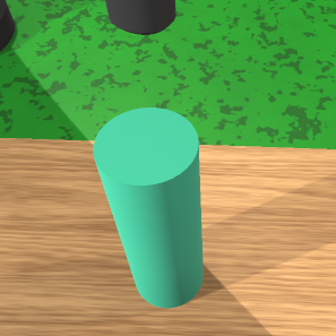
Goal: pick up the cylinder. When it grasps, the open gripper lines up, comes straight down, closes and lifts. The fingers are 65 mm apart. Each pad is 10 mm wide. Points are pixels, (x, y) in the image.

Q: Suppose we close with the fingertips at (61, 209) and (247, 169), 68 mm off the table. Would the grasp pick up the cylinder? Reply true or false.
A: true
